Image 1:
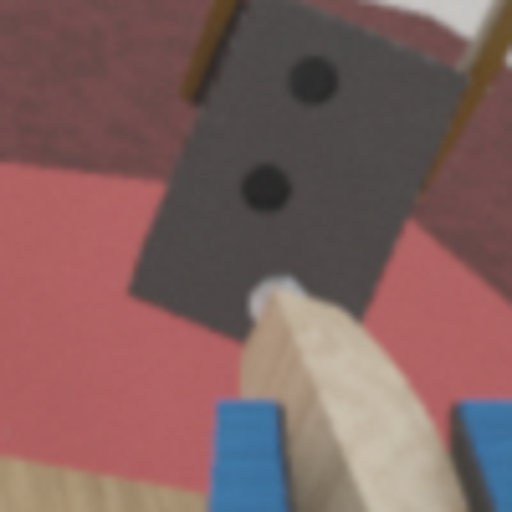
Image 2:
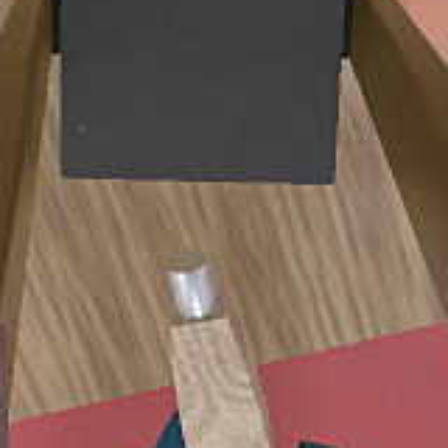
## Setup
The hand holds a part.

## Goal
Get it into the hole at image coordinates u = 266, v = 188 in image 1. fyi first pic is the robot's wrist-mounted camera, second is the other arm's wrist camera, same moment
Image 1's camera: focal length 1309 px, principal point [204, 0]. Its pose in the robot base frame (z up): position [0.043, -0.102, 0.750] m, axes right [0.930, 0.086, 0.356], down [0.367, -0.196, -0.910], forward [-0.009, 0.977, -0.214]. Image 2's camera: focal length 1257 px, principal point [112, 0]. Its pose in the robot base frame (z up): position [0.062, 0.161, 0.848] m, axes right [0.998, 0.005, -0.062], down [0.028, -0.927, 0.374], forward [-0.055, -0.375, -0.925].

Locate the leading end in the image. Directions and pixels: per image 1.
[277, 301]
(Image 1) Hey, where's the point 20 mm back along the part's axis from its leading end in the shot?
[313, 386]
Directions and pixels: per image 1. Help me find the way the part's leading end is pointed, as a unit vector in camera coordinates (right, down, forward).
[-0.15, -0.25, 0.96]
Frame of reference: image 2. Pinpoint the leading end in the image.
[186, 261]
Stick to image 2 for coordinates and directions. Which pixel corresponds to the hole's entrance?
[162, 116]
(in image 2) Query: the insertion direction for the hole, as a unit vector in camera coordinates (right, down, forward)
[0.02, -0.98, -0.21]
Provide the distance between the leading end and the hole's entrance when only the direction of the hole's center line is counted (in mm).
25.8
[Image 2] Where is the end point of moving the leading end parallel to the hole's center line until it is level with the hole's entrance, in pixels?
[191, 99]
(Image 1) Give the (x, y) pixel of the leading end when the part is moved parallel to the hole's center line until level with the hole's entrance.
[271, 253]
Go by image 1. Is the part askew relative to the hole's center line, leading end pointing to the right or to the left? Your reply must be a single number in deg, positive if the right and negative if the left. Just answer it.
-10
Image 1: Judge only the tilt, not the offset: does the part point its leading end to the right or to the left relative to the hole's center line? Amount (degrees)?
10° left
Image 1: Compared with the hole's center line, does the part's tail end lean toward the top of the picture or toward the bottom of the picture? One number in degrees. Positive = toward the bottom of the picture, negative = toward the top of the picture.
12
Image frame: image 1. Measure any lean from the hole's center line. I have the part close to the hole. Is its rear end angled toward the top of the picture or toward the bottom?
Bottom
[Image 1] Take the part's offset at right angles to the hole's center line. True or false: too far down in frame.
True
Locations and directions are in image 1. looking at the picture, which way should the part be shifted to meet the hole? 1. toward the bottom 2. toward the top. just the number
2
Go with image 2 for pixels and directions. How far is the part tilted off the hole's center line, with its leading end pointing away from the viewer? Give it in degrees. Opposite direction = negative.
-8
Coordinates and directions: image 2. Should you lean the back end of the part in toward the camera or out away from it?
toward
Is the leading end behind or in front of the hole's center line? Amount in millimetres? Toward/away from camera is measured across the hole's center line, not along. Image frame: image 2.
8.5 mm behind
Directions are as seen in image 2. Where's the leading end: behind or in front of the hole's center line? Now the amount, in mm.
8.5 mm behind
